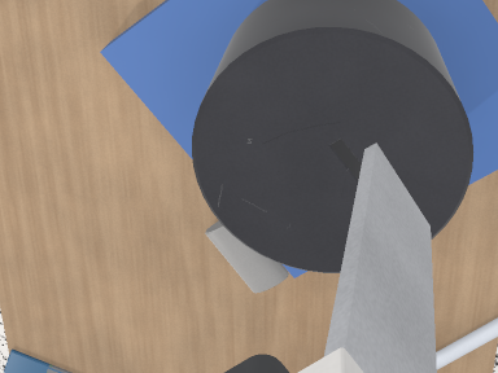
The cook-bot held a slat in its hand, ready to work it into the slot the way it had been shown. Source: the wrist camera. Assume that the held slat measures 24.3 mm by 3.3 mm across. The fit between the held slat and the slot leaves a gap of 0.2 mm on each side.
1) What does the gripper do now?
Swing the slat's back end 6 degrees to the right and 7 degrees away from the viewer, pivoting on its tip. Roll it 2 degrees anticlockwise, as seen from its back end. Shift the slat 10 mm to the left and 17 mm away from the viewer. Then slide it straight in.
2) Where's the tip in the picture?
[397, 187]
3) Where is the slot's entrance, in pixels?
[359, 173]
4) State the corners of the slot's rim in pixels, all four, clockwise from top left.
[330, 145], [340, 139], [387, 199], [377, 205]
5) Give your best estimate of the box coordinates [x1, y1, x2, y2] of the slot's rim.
[330, 139, 387, 205]
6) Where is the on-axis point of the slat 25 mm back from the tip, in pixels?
[394, 242]
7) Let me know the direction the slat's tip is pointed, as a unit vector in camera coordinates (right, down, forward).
[0.22, -0.25, 0.94]
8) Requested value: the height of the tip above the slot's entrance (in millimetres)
36
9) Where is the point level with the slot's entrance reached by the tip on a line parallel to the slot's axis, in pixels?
[386, 120]
